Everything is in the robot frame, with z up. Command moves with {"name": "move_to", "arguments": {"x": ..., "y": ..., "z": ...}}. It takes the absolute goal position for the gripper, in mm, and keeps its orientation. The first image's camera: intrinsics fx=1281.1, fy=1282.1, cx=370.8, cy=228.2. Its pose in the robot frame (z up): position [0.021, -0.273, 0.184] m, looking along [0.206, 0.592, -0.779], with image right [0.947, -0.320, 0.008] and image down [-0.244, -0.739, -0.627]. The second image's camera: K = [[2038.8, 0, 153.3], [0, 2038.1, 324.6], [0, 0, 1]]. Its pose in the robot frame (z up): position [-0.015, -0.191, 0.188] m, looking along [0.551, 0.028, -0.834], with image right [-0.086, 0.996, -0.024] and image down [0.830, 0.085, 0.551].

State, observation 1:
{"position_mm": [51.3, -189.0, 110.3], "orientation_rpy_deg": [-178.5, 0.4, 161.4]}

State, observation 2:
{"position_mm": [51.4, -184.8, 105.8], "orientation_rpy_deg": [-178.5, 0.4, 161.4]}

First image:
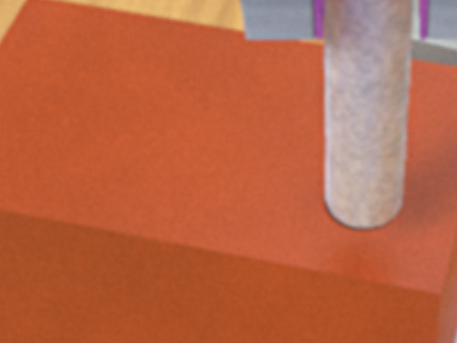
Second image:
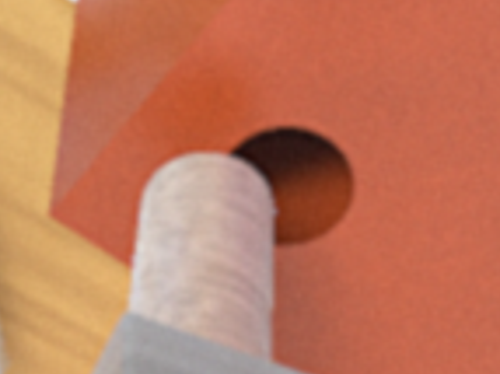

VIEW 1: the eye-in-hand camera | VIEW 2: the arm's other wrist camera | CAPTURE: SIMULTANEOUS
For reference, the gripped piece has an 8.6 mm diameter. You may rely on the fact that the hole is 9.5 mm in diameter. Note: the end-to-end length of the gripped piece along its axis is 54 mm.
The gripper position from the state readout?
[51.4, -184.8, 105.8]
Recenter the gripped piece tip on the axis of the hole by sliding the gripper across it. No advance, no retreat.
{"name": "move_to", "arguments": {"x": 53.1, "y": -179.3, "z": 105.8}}
